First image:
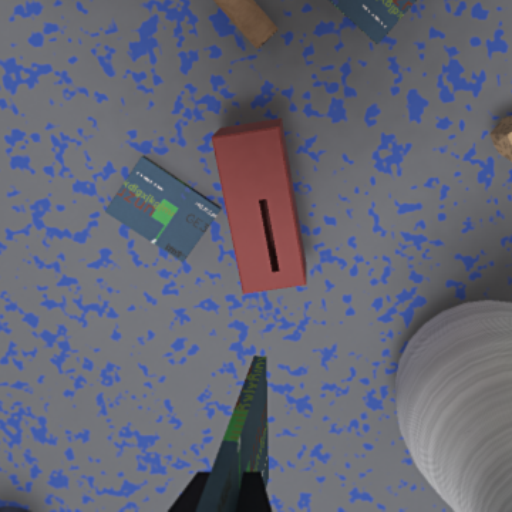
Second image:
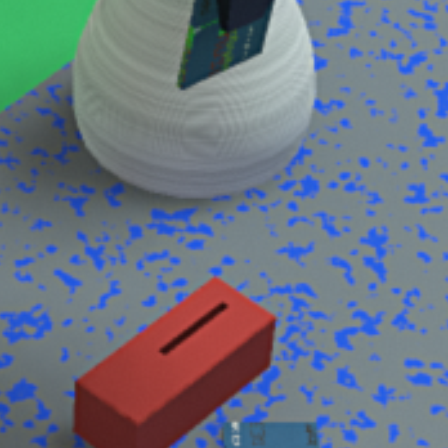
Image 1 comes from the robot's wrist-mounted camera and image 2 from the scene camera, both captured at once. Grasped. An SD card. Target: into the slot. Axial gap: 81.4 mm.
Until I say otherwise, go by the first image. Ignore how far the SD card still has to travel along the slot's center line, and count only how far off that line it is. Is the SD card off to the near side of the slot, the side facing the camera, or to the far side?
far

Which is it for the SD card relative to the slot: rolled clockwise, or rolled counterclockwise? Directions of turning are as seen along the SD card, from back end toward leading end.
clockwise

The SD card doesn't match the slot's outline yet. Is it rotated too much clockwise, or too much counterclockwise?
It's rotated too much clockwise.

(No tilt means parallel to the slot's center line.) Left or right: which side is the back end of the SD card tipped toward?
Left

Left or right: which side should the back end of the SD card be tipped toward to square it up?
Right

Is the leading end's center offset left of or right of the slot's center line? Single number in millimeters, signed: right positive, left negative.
3.8

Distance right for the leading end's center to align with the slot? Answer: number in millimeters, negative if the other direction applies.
-3.8
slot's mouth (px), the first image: x=269, y=236
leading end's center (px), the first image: x=261, y=417
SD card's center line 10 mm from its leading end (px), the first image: x=249, y=461
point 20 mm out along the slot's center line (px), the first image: x=265, y=260
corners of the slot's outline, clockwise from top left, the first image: x=258, y=200, x=266, y=198, x=279, y=271, x=272, y=272
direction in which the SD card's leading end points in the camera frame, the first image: [0.13, -0.25, 0.96]
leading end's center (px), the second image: x=219, y=69
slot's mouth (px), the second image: x=193, y=328
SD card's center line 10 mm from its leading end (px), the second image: x=226, y=39
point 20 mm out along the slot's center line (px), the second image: x=199, y=272
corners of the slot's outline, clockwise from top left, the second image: x=157, y=350, x=222, y=301, x=229, y=306, x=165, y=355
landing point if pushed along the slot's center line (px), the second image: x=195, y=314
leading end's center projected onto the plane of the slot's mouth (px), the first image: x=280, y=246
